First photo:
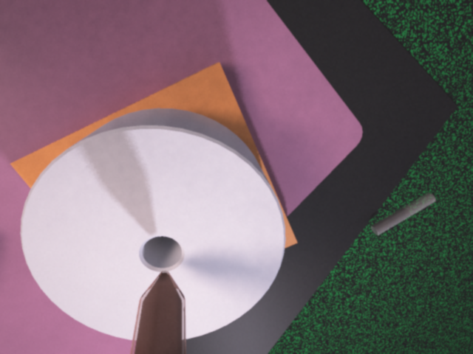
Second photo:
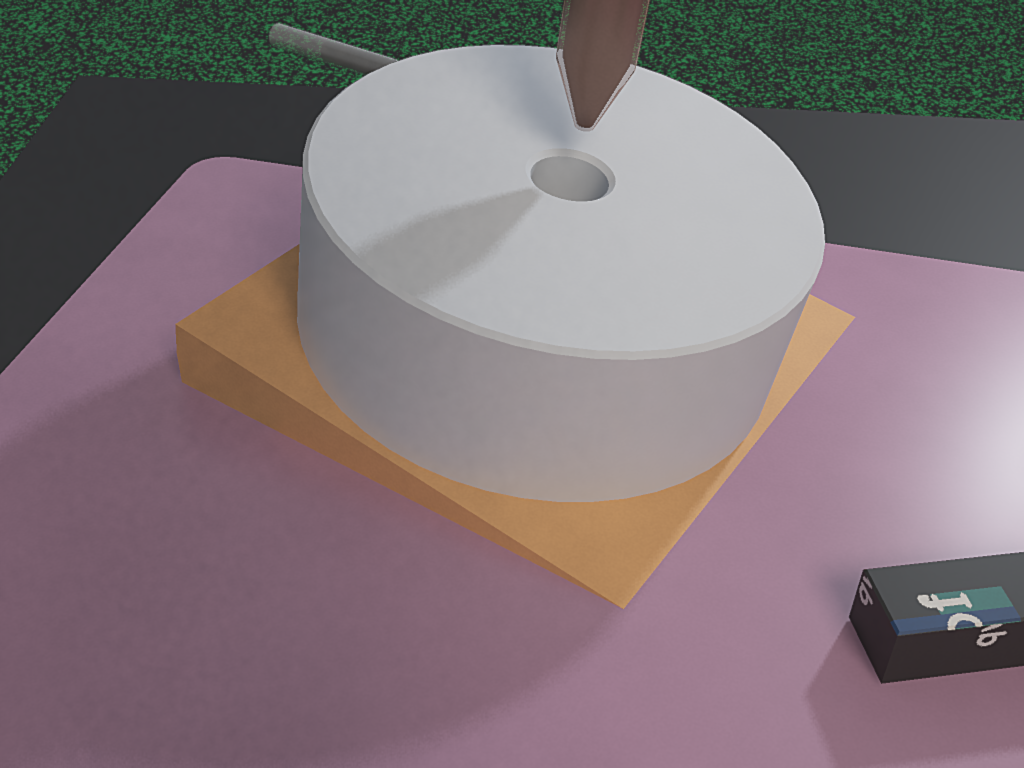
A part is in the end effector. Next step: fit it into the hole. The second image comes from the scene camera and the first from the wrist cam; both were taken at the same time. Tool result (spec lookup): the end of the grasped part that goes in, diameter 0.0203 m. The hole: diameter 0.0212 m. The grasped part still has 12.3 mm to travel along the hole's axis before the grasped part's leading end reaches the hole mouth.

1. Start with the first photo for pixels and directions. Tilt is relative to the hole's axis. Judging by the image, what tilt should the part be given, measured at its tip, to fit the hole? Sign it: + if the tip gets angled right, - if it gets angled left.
3.7°
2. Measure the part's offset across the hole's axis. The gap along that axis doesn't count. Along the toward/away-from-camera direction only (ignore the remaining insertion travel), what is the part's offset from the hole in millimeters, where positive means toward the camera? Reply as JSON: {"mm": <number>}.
{"mm": -2.6}
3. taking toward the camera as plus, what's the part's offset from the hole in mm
-2.6 mm
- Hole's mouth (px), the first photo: (161, 254)
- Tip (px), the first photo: (164, 274)
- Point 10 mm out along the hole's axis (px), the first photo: (159, 266)
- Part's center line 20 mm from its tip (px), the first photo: (162, 306)
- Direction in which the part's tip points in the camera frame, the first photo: [-0.17, -0.38, 0.91]
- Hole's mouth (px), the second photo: (570, 174)
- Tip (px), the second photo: (584, 126)
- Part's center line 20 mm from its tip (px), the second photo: (597, 55)
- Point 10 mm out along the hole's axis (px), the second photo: (577, 142)
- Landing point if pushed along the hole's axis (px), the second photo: (575, 166)
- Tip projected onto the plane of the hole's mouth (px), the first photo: (167, 258)
